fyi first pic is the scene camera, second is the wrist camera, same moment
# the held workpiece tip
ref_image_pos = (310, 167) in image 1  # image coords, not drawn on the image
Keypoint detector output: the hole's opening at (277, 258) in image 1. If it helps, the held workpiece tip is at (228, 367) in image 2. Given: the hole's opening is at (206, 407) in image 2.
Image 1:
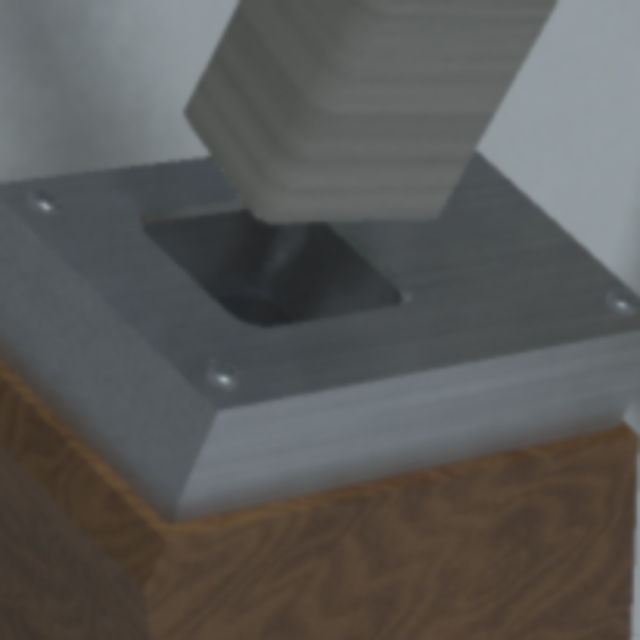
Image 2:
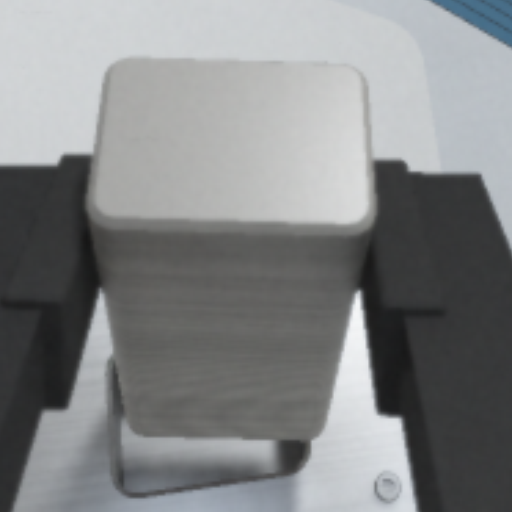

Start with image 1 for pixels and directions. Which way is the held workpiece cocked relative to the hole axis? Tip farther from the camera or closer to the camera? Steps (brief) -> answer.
If it were straight, the held workpiece would be seen about 63° from end-on
It's seen about 59° from end-on
Its rear end leans 63 - 59 = 4° closer to the camera, so its tip points farther from the camera
So: Farther

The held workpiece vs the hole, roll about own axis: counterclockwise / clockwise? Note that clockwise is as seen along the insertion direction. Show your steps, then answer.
Across its tip, its midline runs from (272, 113) to (349, 221)
Matched to the hole, that would run from (262, 114) to (358, 220)
So it's rolled about 9° clockwise
So: Clockwise

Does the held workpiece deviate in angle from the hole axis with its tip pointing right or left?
Left

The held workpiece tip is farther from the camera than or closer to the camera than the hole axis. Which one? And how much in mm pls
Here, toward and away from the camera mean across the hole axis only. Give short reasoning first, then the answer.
Image 1: tip at (310, 167), hole at (277, 258)
Image 2: tip at (228, 367), hole at (206, 407)
Let g be the gap along the axis, d the offset away from image 1's camera, and s the offset to the right in image 1
s ≈ -0.9 mm
In image 1 it looks 12.4 mm out along the axis: 0.88 g + 0.47 d = 12.4
In image 2 it looks 4.1 mm across the axis (right is positive): -0.81 d - 0.59 s = 4.1
Solving: g = 16.4 mm, d = -4.4 mm
So: Closer, 4.4 mm

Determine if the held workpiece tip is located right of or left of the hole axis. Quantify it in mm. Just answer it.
Left, 0.9 mm

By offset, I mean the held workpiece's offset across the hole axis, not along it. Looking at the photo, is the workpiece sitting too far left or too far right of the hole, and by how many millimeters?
Too far left, 0.9 mm
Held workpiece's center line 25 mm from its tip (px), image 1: (390, 16)
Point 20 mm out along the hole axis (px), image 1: (332, 133)
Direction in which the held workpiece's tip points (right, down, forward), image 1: [-0.44, 0.65, 0.61]
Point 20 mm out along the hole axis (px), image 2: (203, 377)
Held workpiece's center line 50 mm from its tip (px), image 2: (232, 223)
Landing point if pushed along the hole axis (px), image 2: (228, 392)
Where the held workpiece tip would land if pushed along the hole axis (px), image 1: (265, 270)

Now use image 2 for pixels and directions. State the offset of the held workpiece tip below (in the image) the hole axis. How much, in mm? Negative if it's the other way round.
-2.4
